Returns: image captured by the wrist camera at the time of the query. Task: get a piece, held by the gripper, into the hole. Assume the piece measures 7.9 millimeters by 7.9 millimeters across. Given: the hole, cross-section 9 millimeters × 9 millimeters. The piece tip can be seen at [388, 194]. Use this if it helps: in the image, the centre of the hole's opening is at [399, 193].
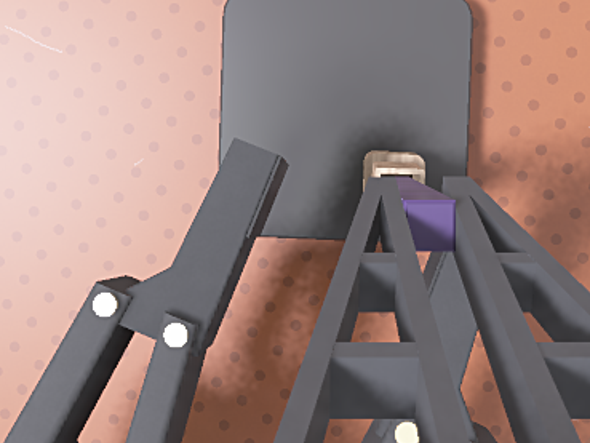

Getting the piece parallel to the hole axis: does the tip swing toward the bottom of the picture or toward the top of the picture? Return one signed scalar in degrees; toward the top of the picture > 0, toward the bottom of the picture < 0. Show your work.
Tip at [388, 194]
50 mm back along its center line: [423, 221]
If it were straight, that would be at [402, 225]
The difference has a component of 4.2 px toward the top of the picture
At about 6.25 px/mm, that's 4.2 / 6.25 = 0.7 mm
Its tail end leans asin(0.7 / 50) = 1° that way, so its tip points toward the bottom of the picture
=> 1
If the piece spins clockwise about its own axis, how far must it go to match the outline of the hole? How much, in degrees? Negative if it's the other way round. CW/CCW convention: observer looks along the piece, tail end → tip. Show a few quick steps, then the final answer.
Across its tip, its midline runs from [388, 210] to [388, 178]
Matched to the hole, that would run from [388, 210] to [389, 178]
So it's rolled about 2° counterclockwise
=> 2
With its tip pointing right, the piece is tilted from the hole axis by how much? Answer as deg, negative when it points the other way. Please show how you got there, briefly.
Tip at [388, 194]
50 mm back along its center line: [423, 221]
If it were straight, that would be at [402, 225]
The difference has a component of 21.8 px right
At about 6.32 px/mm, that's 21.8 / 6.32 = 3.4 mm
Its tail end leans asin(3.4 / 50) = 4° that way, so its tip points left
=> -4
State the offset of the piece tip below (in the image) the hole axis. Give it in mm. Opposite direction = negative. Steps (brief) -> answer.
Tip at [388, 194], hole at [399, 193]
Gap along the axis ≈ 16.4 mm
Pushed straight in, it lands at [385, 187]
Its miss has a component of 5.6 px toward the top of the picture
Scale that way ≈ 4.29 px/mm
Offset = 5.6 / 4.29 = 1.3 mm
=> -1.3
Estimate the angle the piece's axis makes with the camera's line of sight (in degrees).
8
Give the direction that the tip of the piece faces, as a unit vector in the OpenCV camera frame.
[0.00, -0.01, 1.00]
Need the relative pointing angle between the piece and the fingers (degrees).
21
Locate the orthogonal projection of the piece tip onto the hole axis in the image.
[403, 200]
